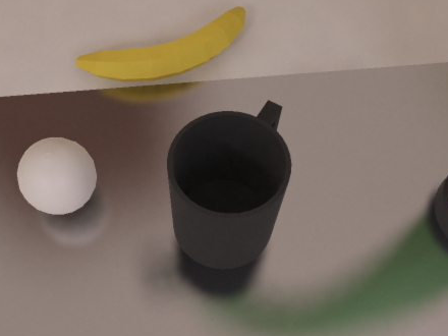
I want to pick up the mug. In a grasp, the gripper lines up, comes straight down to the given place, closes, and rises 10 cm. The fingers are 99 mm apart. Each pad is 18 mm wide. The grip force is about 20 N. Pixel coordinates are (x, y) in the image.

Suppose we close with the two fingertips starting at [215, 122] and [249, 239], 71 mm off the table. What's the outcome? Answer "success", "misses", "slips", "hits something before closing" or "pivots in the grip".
success
